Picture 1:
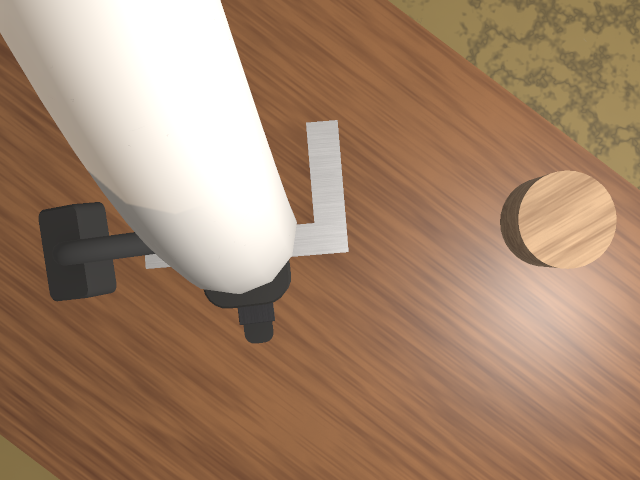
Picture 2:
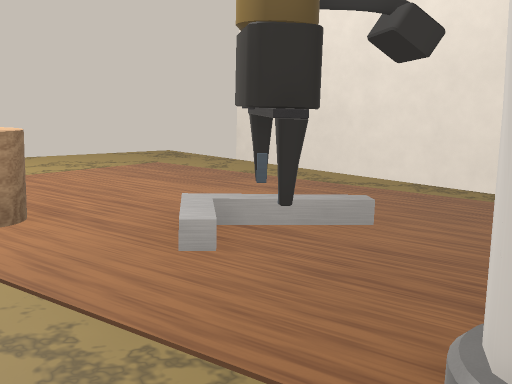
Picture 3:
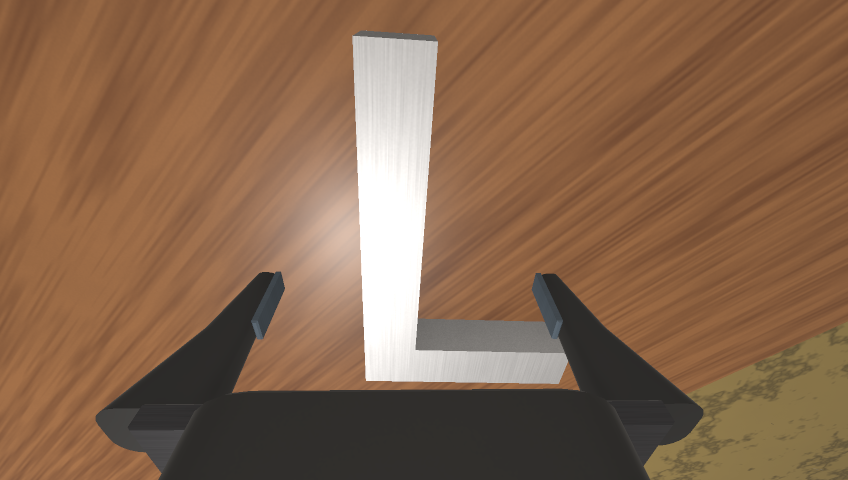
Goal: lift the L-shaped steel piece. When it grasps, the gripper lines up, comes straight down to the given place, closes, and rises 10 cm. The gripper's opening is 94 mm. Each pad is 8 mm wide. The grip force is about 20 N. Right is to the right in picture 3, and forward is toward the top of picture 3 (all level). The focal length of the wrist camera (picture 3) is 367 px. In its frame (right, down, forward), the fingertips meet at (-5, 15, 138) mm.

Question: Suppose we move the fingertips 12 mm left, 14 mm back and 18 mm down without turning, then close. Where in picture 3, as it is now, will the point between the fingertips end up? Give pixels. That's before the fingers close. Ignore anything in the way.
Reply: (383, 278)

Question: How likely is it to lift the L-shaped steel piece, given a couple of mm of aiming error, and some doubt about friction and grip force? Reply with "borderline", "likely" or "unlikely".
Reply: likely

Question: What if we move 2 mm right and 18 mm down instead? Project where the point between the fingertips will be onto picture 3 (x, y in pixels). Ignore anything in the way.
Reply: (415, 252)
